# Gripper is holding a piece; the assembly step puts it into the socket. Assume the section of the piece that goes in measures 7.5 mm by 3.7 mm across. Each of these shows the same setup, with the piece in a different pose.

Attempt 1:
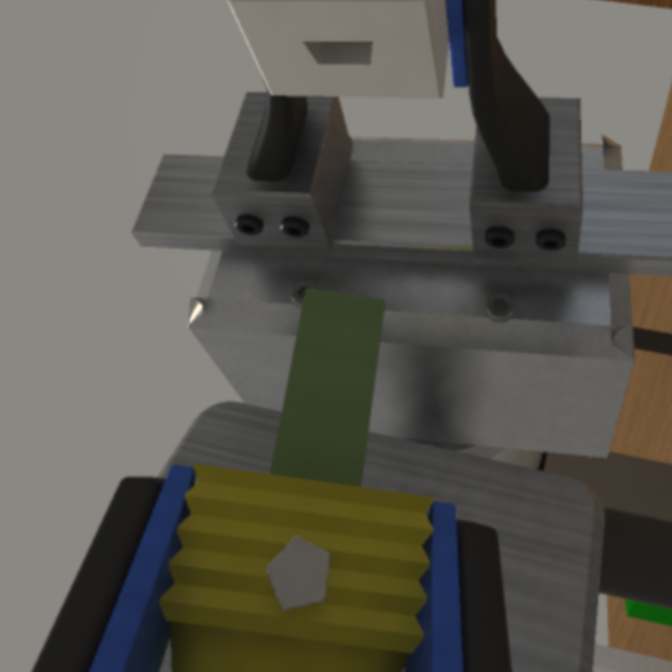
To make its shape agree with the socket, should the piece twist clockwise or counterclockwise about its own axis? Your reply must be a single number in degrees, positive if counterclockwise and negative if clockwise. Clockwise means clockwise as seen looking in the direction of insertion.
+13.8
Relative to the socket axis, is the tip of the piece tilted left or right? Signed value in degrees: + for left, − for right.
0.0
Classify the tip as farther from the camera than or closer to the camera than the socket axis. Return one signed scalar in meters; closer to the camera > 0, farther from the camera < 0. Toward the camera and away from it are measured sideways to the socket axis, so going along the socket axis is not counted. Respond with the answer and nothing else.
-0.0002
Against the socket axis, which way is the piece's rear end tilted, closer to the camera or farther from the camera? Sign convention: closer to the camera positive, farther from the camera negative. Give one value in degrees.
0.0
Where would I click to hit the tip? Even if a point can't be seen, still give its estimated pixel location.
[345, 300]

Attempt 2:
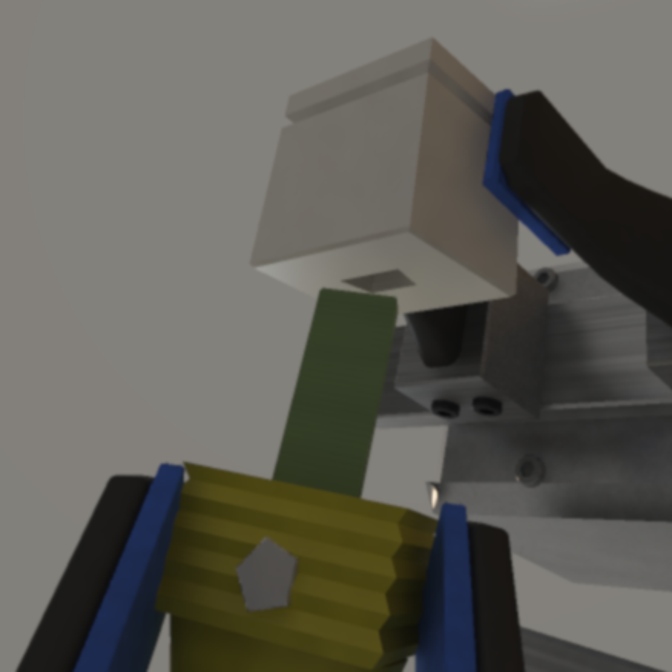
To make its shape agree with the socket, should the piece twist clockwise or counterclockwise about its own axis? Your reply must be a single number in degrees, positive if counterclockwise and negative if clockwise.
+26.0
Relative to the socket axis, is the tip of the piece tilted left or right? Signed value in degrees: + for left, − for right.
-4.2
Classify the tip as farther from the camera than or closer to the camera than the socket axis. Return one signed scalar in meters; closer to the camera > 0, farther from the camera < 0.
+0.0082
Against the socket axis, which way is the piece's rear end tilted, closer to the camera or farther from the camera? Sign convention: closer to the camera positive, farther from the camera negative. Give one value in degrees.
-4.4
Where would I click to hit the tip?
[364, 298]

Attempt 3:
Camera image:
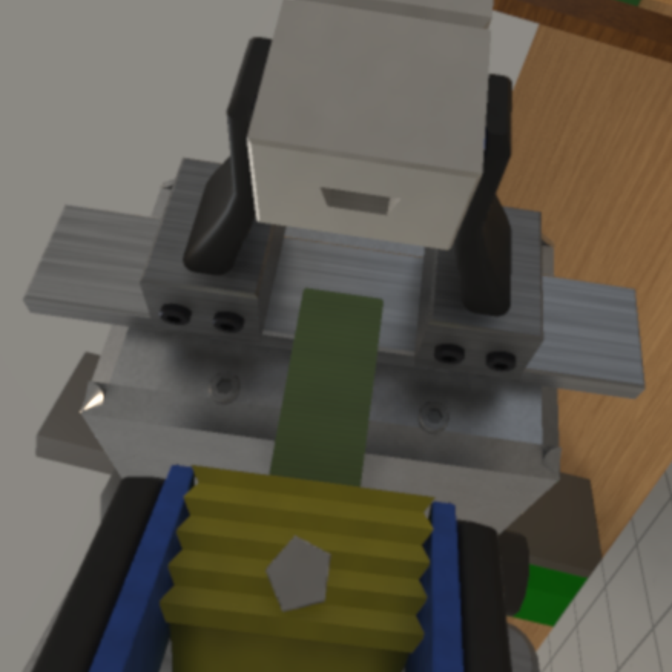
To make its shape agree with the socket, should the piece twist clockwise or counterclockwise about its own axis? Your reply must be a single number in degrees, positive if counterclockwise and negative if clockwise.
0.0
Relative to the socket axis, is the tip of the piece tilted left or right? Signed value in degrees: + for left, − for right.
+0.2
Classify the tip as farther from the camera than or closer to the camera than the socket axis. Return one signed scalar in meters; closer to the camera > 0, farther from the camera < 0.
+0.0001
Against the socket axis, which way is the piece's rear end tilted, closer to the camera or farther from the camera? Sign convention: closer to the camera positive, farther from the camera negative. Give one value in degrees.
0.0
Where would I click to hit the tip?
[343, 299]

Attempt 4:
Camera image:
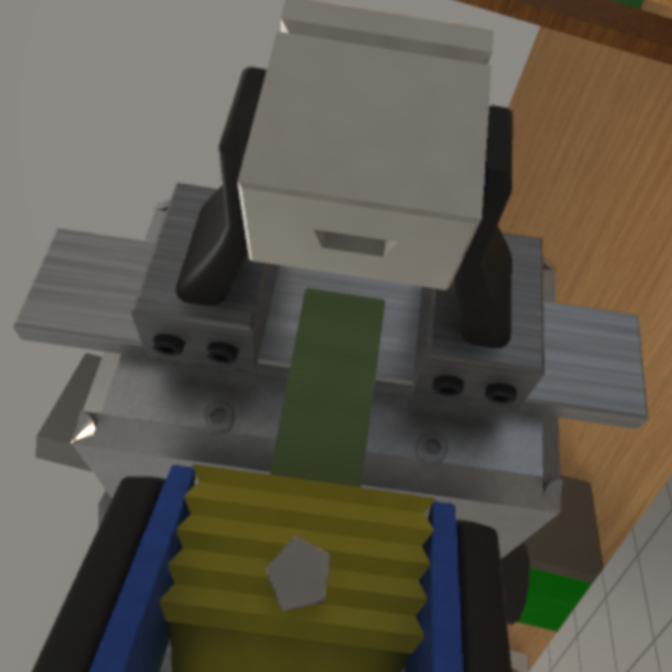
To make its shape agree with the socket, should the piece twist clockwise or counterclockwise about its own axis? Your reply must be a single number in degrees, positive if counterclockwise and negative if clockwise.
0.0
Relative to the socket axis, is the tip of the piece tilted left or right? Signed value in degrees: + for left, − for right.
0.0
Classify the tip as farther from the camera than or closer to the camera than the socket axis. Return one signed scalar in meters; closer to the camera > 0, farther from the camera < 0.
0.0000
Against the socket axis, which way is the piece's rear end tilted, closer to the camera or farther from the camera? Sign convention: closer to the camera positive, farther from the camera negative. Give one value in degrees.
0.0
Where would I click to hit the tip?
[344, 299]

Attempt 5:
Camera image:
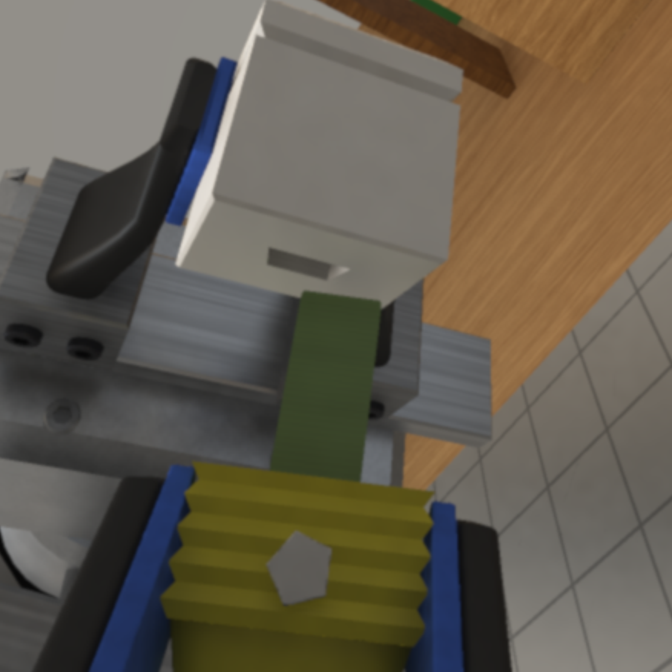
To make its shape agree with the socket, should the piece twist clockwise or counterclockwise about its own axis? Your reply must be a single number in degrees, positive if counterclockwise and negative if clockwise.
-17.2
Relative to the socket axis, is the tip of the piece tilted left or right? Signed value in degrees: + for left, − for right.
+0.4
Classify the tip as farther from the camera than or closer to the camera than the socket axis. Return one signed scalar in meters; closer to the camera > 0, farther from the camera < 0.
-0.0010
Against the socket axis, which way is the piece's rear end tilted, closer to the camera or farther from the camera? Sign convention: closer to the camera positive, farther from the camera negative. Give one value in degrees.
+1.4
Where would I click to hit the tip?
[341, 302]

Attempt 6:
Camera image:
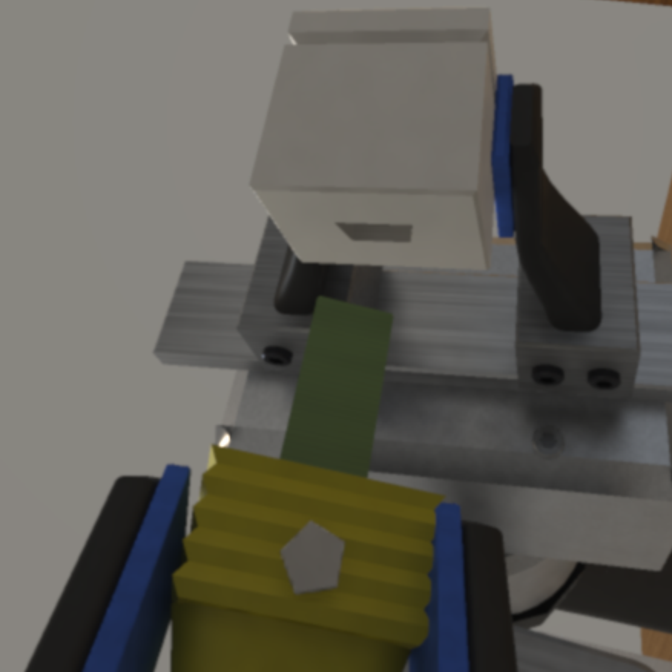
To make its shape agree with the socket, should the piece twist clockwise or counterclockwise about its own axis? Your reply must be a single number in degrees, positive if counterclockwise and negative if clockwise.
+21.9
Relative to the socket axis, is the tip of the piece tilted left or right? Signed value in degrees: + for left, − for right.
-2.2
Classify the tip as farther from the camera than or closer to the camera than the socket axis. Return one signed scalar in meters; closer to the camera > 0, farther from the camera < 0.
-0.0008
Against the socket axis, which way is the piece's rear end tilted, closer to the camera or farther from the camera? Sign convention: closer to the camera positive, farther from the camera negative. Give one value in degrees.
+8.1
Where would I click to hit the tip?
[352, 312]

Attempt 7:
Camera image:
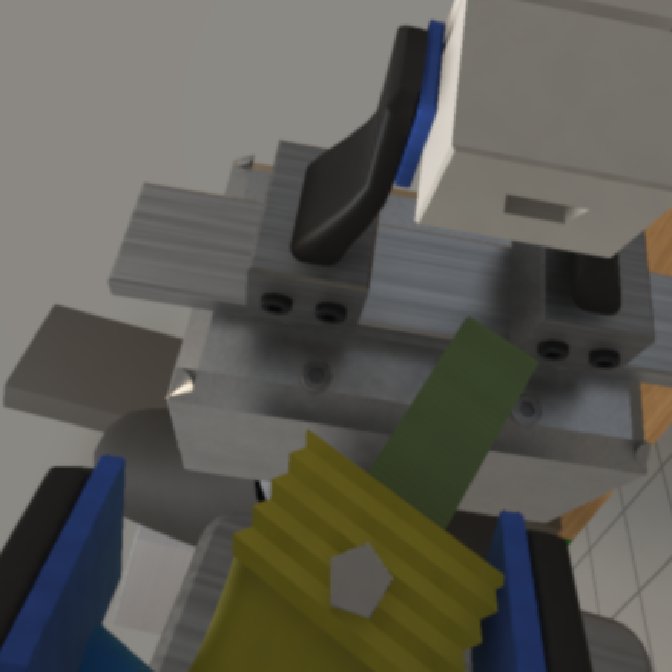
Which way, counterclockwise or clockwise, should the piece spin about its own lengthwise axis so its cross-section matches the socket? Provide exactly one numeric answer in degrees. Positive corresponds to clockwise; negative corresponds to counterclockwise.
+6.5
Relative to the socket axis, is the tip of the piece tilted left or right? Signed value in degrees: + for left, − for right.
-26.0
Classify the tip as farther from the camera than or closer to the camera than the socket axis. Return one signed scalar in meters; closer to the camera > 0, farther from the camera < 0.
-0.0028
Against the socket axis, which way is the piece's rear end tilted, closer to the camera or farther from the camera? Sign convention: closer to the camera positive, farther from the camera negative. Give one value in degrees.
+6.2
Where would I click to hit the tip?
[499, 343]

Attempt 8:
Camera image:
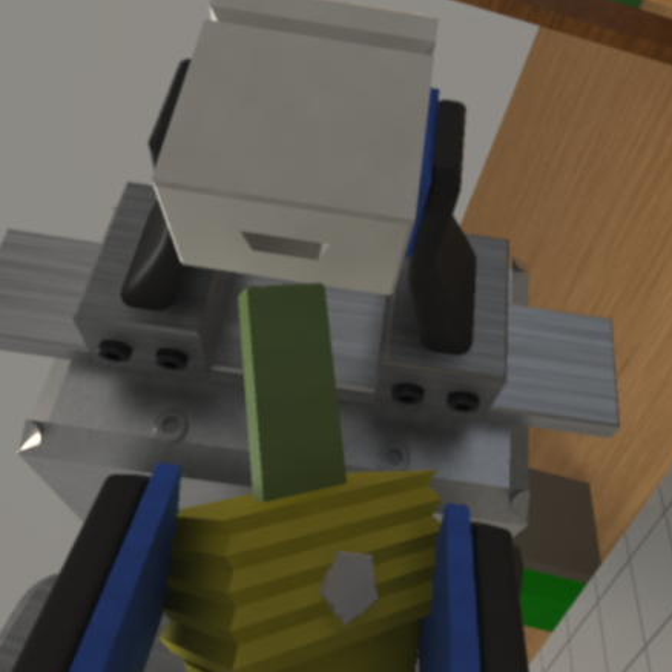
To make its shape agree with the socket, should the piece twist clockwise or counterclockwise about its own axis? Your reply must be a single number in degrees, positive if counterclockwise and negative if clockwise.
+28.0
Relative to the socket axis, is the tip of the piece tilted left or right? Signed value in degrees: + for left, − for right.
+17.3
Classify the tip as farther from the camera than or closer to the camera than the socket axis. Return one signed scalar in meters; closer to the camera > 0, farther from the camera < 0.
+0.0001
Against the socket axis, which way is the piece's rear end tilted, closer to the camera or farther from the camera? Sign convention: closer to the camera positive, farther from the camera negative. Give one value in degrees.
-9.9
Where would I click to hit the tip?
[277, 288]
